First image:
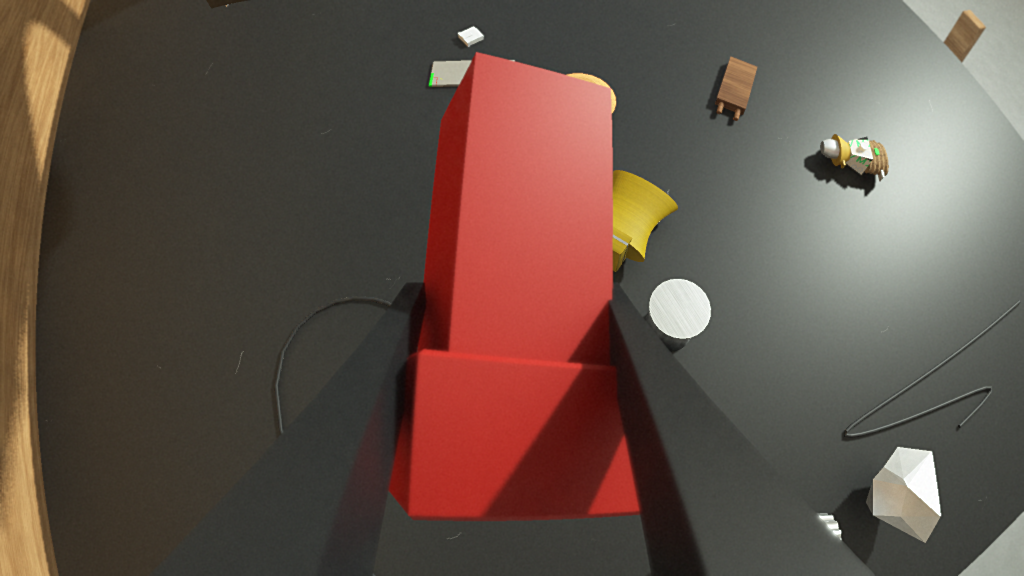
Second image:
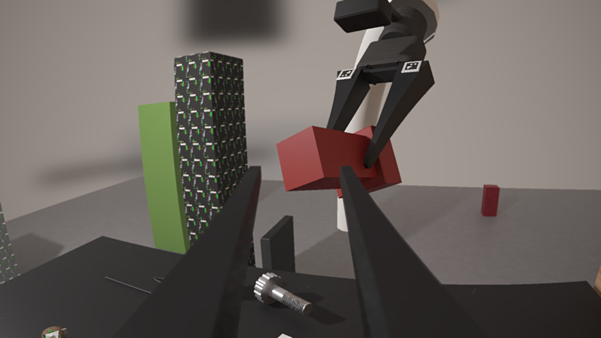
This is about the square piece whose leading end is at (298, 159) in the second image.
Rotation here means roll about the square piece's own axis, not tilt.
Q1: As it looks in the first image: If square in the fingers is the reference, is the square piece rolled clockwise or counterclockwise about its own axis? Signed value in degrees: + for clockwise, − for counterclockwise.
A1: 19.9
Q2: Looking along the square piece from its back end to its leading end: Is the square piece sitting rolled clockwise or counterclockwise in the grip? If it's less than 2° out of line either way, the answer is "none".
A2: Clockwise
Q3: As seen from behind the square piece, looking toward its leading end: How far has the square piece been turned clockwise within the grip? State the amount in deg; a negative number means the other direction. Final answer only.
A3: 19.9
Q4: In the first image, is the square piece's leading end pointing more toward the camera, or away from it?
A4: Away
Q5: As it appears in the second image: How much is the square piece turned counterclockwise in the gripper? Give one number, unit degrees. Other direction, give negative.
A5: 19.9
